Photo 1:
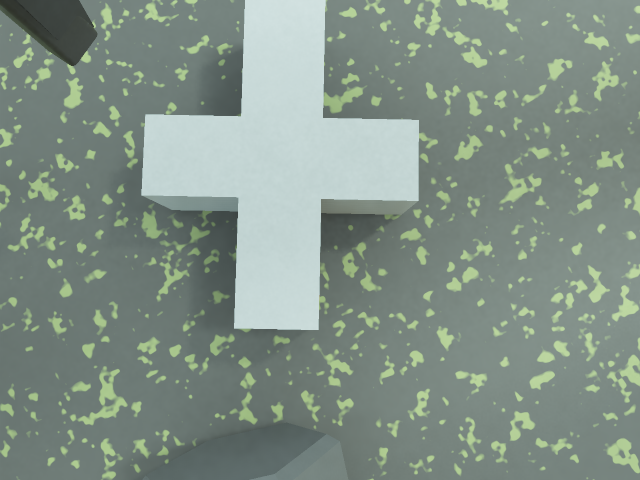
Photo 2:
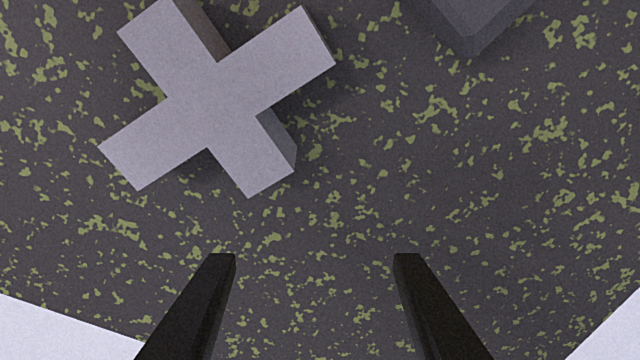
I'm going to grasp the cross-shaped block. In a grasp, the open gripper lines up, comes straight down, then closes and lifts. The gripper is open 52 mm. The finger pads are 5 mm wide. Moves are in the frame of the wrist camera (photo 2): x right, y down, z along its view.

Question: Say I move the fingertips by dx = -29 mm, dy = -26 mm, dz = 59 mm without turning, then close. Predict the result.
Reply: It slips out as the fingers close.

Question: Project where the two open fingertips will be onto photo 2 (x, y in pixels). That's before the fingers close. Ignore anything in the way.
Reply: (200, 181) and (309, 182)

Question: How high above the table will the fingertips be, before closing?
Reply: 23 mm
